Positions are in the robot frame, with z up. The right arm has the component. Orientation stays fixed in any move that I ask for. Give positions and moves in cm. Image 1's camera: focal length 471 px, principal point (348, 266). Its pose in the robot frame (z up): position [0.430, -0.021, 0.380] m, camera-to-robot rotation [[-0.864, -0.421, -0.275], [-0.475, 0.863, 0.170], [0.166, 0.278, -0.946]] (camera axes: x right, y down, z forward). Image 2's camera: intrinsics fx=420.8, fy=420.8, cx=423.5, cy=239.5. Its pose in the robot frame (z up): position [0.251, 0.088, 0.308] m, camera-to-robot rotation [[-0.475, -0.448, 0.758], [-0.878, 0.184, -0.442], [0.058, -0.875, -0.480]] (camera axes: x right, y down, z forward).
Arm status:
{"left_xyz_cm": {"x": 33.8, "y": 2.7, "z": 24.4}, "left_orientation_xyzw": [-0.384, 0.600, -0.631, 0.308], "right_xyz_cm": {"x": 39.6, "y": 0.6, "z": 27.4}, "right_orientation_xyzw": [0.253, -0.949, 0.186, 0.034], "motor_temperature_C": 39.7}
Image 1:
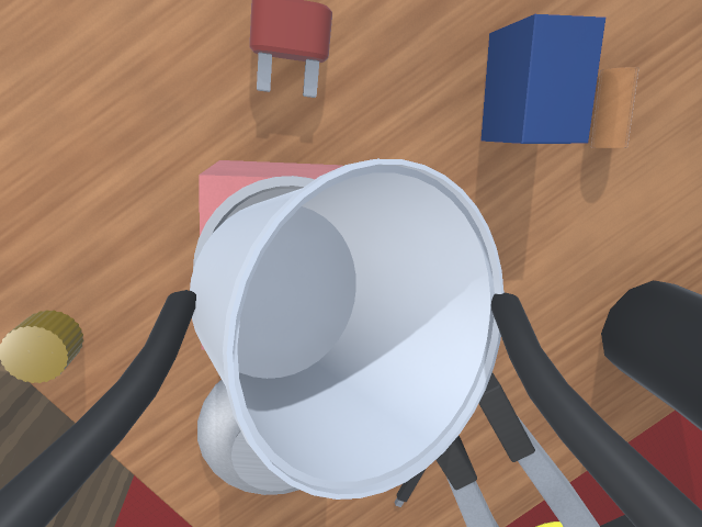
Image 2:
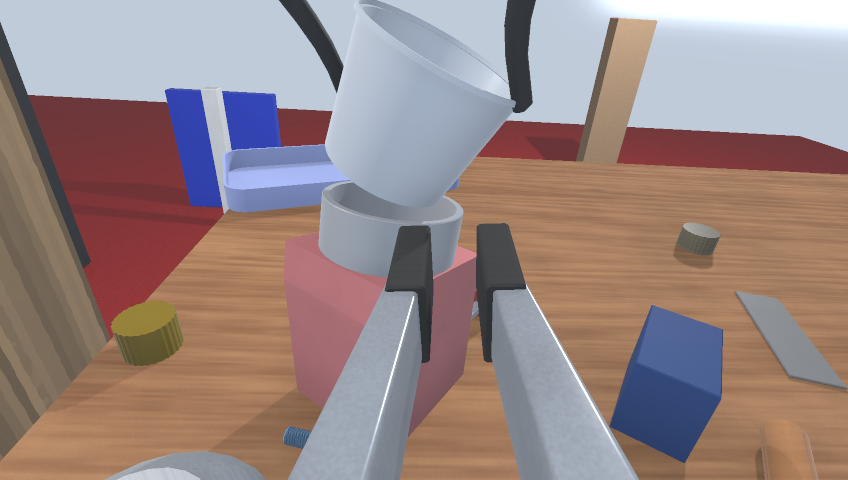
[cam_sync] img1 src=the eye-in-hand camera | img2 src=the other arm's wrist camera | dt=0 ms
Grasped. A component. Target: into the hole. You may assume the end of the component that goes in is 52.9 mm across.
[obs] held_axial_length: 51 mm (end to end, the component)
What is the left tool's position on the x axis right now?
33.8 cm

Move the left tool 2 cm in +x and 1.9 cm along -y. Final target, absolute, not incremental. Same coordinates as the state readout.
{"x": 35.8, "y": 0.8, "z": 24.4}
